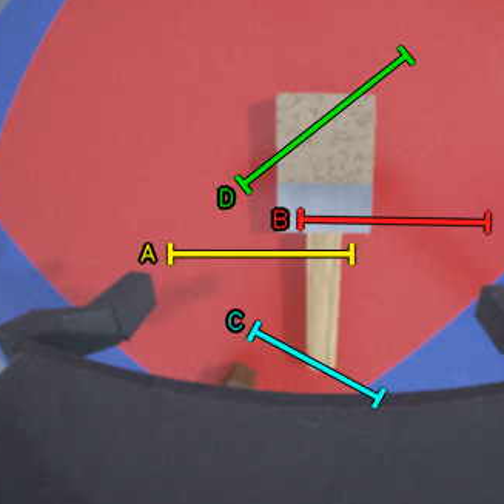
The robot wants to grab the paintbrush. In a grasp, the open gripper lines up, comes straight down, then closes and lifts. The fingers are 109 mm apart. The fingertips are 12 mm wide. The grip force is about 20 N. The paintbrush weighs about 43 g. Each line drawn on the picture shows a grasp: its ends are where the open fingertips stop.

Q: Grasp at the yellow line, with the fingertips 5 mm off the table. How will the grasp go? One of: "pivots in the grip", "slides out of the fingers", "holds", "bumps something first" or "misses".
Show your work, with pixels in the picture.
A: Open fingertips: (170, 253) and (351, 254)
Way in: clear.
The fingers overlap it by 7 mm from their tips.
Width at the pads: 23 mm
Once gripped, the pads press on it head-on.
Weight: about 43 g
Center of mass: (324, 222), 19 mm horizontally from the middle of where it's gripped
The pads can hold that.
Answer: holds
